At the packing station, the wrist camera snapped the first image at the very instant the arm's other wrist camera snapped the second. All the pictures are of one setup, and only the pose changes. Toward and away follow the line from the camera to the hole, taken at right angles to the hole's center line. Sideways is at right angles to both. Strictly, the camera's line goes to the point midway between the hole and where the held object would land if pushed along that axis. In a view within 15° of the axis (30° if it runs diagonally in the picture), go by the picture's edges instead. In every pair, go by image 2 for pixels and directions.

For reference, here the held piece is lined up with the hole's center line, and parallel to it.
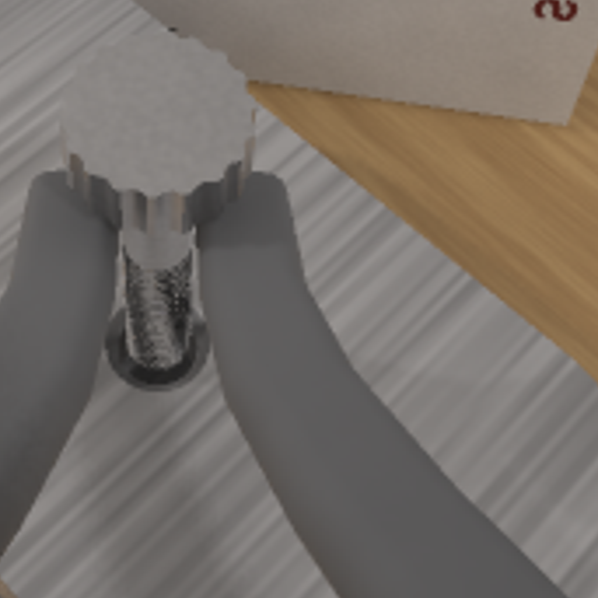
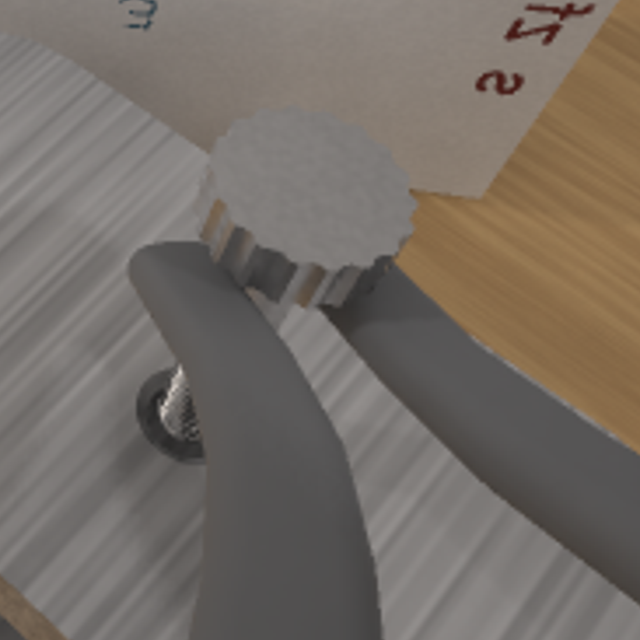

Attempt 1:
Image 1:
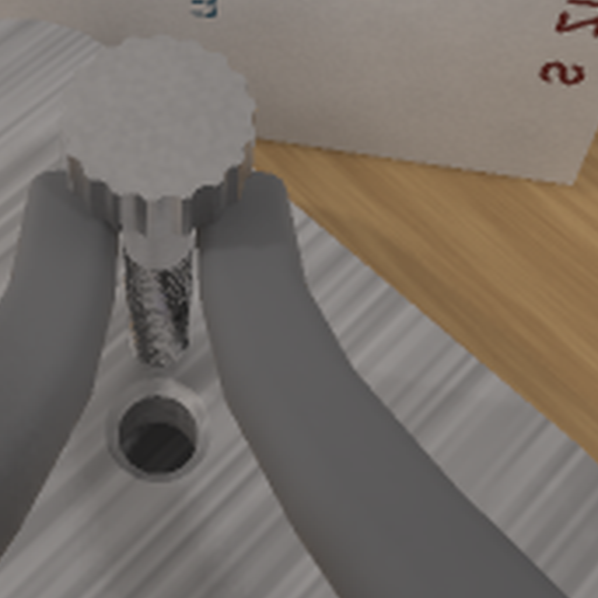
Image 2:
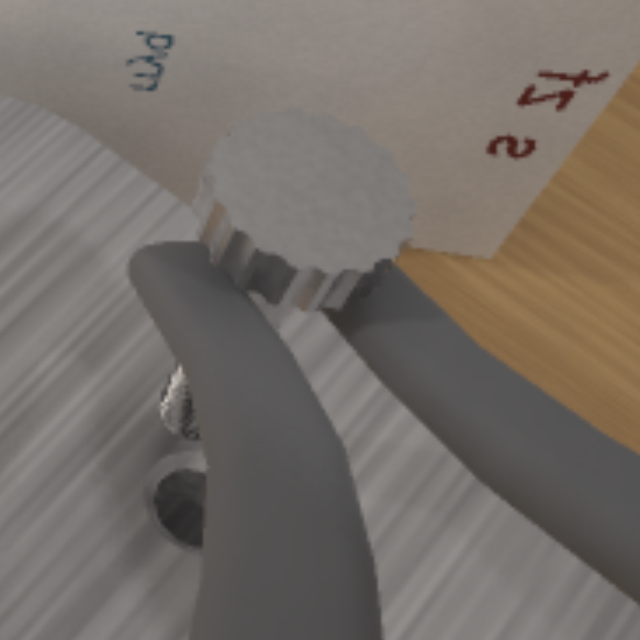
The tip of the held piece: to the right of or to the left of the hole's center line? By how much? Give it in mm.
4 mm left
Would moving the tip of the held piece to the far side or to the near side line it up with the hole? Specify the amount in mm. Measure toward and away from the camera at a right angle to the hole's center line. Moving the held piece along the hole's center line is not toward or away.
6 mm to the near side
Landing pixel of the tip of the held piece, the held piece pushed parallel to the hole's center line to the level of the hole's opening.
[182, 425]

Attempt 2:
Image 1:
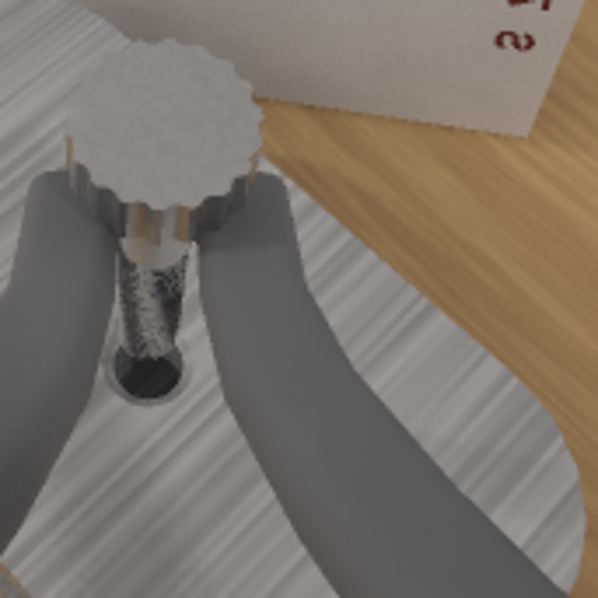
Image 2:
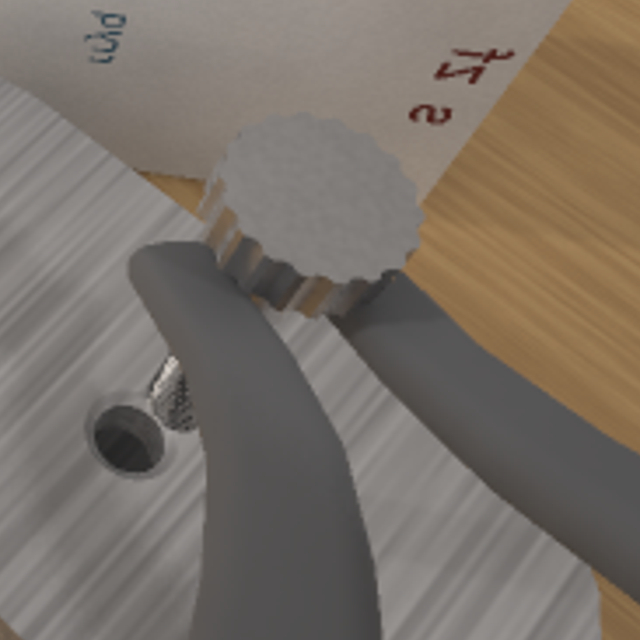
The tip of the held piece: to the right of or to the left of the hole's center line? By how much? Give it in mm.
2 mm right
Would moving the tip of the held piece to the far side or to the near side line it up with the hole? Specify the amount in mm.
3 mm to the far side
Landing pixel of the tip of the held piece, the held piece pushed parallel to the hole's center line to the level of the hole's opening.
[137, 468]

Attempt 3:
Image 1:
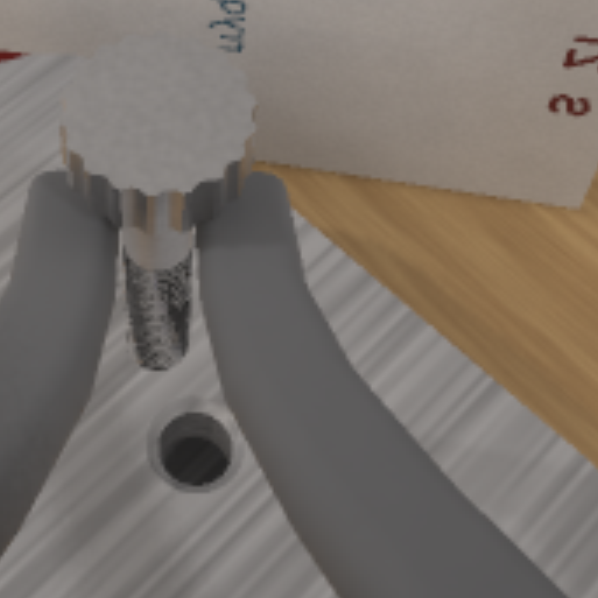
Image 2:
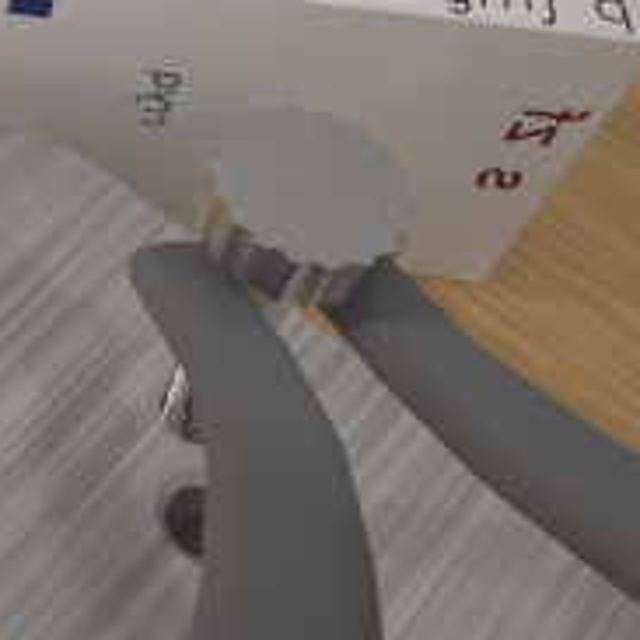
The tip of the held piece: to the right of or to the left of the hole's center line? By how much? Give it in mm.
6 mm left
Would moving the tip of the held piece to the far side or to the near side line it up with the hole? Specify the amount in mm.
1 mm to the near side
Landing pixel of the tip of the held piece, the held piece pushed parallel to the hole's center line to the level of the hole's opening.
[158, 475]
